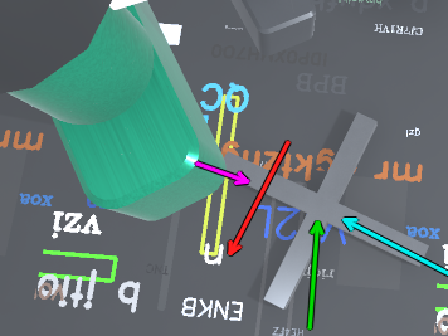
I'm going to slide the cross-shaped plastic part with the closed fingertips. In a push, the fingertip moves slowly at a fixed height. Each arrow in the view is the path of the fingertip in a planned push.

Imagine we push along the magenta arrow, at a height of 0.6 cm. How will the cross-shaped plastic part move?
It slides along with almost no turn.
